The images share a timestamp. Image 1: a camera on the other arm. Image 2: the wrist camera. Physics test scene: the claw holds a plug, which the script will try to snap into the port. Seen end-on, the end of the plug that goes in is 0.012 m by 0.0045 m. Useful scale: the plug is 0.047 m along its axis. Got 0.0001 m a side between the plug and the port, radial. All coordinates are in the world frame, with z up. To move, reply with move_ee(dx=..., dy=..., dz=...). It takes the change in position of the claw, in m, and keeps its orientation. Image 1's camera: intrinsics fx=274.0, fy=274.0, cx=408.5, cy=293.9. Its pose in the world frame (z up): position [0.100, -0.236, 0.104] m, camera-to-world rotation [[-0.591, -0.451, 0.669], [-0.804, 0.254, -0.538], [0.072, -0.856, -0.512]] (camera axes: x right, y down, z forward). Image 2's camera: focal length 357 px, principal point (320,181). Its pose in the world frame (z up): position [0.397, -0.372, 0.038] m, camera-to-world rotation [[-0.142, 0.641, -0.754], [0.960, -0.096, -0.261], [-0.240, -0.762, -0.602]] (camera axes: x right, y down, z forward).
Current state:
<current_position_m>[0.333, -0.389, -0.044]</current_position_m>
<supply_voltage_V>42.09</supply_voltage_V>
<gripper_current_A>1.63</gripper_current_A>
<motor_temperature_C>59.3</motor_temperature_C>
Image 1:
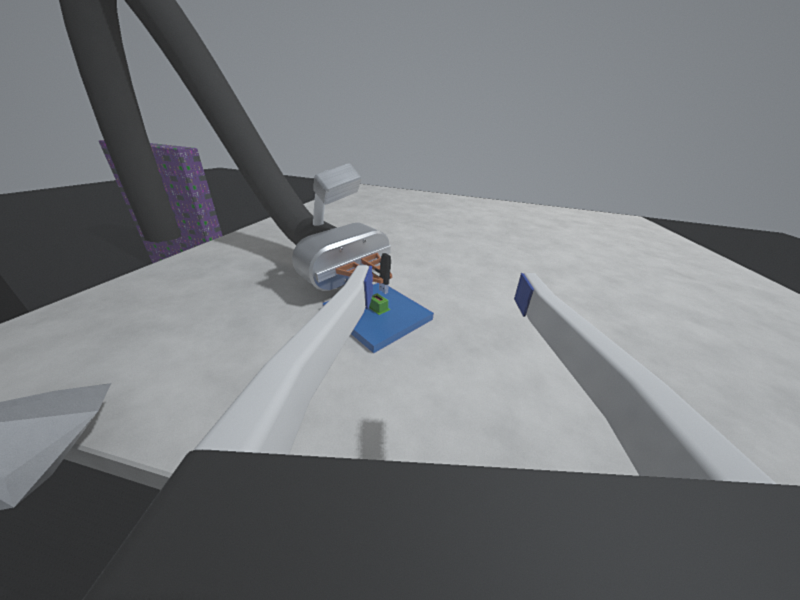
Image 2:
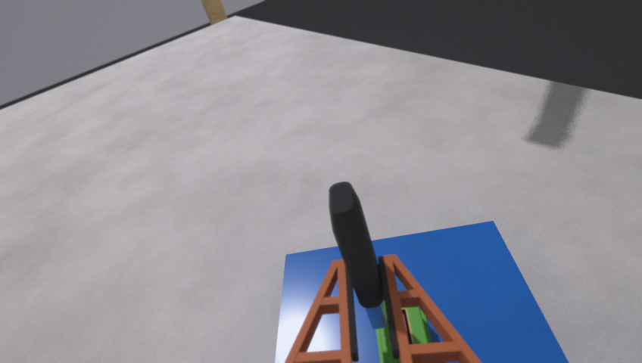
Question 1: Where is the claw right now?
[0.333, -0.389, -0.044]
